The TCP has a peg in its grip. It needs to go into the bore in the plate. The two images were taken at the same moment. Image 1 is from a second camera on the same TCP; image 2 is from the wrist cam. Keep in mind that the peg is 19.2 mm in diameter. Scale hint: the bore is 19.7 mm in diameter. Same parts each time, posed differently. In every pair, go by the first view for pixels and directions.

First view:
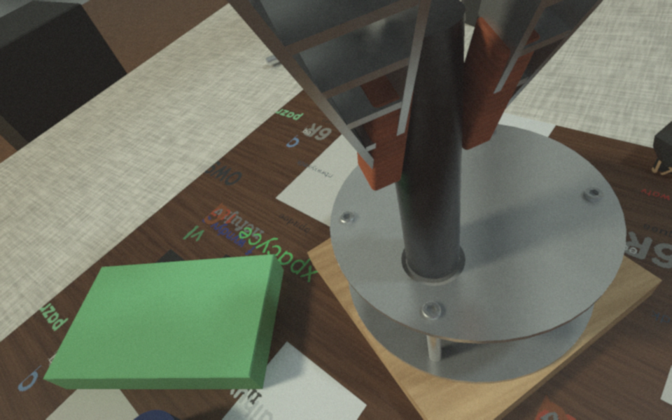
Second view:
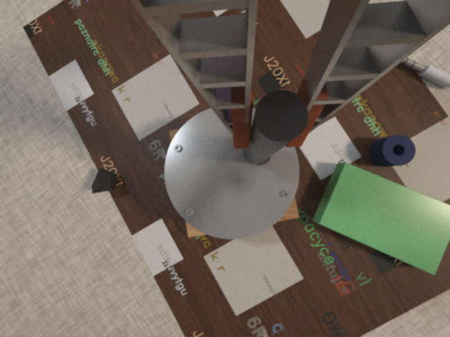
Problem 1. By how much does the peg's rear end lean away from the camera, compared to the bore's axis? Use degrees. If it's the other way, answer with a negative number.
-0.1

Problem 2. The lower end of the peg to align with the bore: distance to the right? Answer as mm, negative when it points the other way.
0

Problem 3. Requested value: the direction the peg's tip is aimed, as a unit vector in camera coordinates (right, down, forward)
[0.22, 0.64, 0.73]

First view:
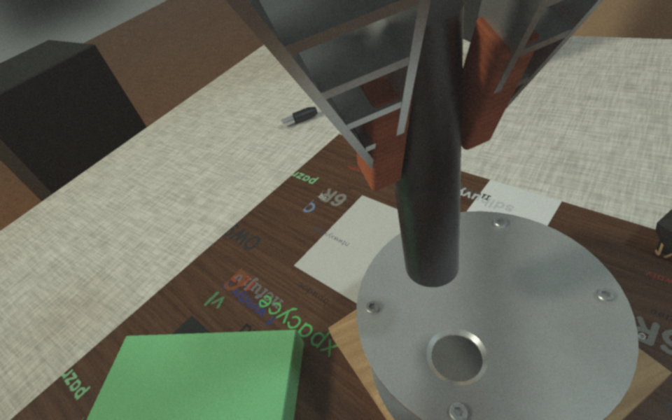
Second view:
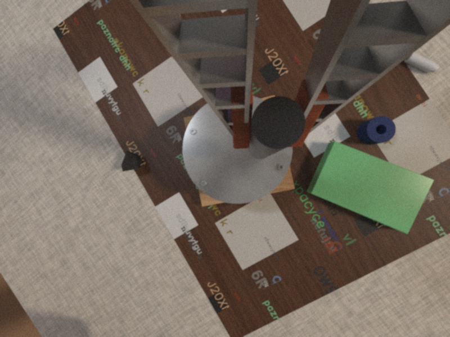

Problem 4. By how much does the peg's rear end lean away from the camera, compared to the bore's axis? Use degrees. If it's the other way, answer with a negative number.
0.0

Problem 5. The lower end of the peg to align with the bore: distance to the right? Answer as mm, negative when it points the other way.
8

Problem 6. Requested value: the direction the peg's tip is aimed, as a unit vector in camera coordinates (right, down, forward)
[0.20, 0.70, 0.69]
